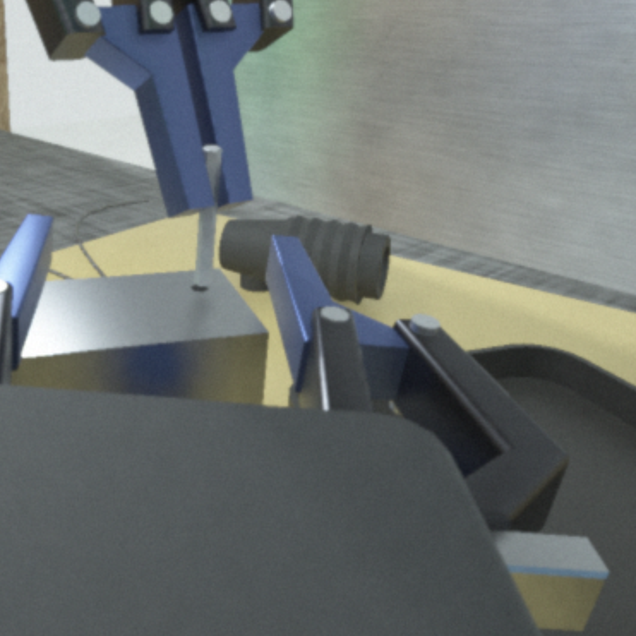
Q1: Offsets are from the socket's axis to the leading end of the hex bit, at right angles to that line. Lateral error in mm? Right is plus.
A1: 0.6 mm
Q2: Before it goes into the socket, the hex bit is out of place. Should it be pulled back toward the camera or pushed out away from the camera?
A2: Pushed out
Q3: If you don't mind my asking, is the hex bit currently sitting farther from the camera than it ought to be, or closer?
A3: closer
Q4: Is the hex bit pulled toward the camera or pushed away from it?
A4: pulled
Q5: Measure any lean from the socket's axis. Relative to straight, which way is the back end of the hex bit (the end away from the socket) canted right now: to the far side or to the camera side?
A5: Camera side
